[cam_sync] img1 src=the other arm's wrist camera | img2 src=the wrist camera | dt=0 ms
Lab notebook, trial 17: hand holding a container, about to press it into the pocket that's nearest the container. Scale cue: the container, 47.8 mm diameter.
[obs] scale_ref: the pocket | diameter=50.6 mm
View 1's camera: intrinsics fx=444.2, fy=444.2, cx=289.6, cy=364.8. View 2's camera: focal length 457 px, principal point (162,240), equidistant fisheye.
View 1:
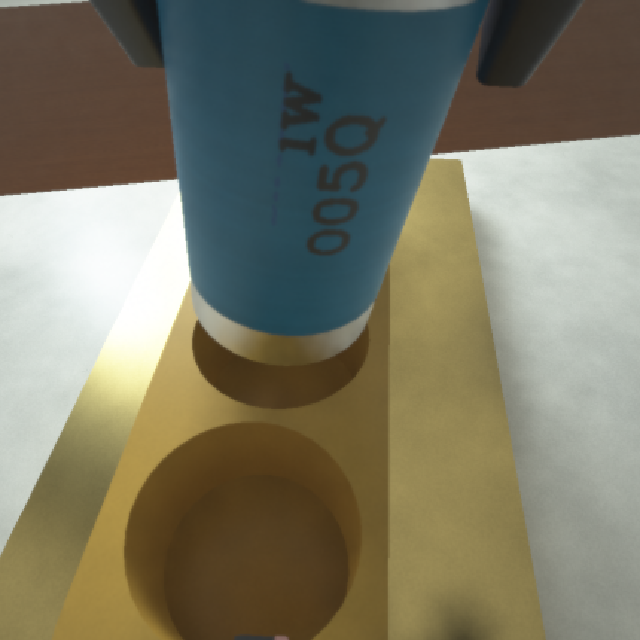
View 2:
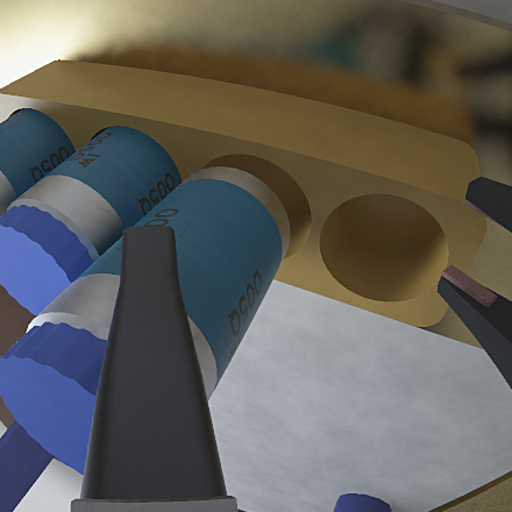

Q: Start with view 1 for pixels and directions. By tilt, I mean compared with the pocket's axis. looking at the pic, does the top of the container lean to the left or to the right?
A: right
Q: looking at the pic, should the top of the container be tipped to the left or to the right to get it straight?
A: left
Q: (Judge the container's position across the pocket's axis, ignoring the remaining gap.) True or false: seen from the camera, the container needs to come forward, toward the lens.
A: True
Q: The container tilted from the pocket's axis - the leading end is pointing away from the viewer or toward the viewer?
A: away
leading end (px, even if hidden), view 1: (281,297)
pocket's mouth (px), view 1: (280,333)
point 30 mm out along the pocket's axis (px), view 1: (275,249)
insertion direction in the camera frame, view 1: [0.02, 0.59, 0.80]
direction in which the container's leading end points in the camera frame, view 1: [-0.10, 0.56, 0.82]
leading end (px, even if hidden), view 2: (230,223)
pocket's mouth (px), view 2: (249,211)
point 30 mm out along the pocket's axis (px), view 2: (219,258)
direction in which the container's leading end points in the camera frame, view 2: [0.47, -0.49, 0.74]
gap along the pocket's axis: 11 mm
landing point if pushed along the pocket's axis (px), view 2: (240,208)
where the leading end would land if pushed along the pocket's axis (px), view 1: (283,323)
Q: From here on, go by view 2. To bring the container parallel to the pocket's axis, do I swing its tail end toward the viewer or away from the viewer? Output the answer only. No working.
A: away
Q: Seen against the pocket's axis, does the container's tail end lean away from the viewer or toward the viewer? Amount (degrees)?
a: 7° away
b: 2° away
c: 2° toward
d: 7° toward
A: d
